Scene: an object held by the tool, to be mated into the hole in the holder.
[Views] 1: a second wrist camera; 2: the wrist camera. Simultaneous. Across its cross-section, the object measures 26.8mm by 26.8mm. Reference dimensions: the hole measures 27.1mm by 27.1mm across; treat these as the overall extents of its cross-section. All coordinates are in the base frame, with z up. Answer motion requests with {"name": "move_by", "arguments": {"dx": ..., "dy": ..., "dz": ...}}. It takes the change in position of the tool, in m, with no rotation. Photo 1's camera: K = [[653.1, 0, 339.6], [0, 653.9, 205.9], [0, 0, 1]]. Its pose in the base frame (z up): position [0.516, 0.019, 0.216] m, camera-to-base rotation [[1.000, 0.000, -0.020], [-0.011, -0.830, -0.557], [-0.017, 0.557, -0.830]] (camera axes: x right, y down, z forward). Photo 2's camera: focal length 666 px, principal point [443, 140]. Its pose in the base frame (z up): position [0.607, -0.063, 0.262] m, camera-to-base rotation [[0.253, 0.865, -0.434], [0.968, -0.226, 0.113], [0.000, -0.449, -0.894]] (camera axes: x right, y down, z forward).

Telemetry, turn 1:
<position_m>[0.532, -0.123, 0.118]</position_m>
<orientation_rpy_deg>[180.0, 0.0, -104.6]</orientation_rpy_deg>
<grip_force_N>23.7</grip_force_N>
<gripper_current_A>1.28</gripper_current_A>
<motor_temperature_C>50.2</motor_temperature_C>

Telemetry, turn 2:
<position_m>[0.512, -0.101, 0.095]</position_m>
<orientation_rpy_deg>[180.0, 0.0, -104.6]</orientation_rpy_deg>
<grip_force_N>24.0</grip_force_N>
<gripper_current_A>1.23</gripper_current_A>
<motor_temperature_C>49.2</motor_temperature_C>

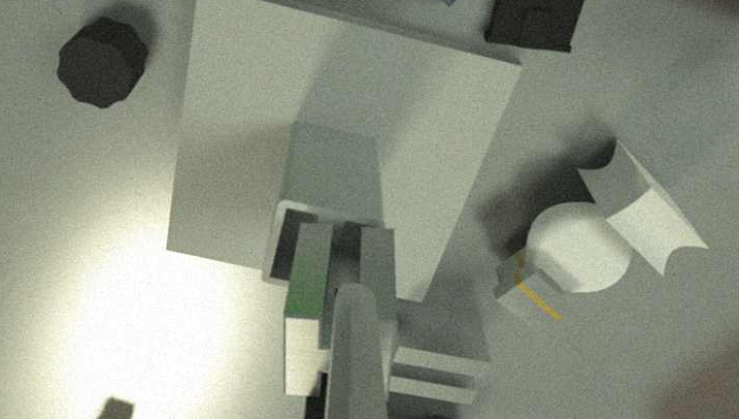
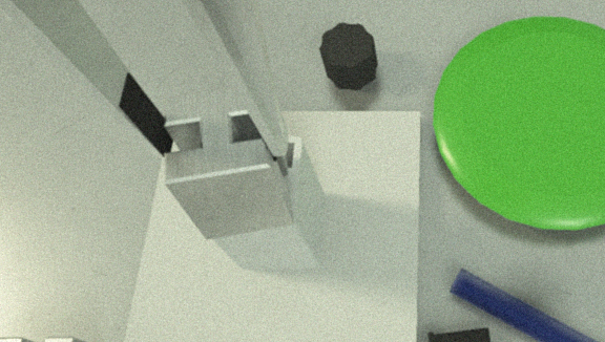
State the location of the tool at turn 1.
[0.532, -0.123, 0.118]
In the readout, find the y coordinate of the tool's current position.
-0.101
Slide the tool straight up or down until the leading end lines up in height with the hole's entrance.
{"name": "move_by", "arguments": {"dx": 0.000, "dy": 0.000, "dz": -0.004}}
